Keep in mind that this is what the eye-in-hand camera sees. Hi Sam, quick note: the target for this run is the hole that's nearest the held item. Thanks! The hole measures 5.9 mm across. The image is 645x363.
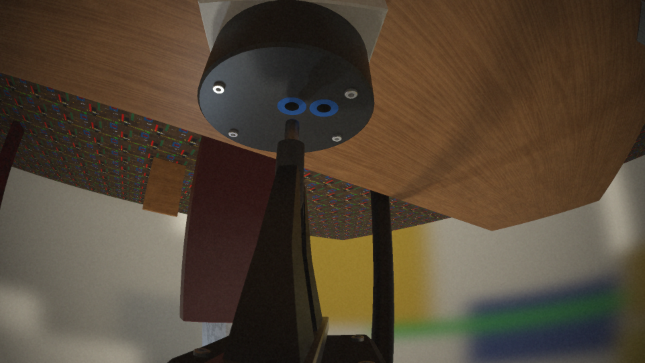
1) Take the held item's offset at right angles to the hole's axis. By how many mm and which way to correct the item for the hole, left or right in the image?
0.7 mm left

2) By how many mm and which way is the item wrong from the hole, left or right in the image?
0.7 mm right
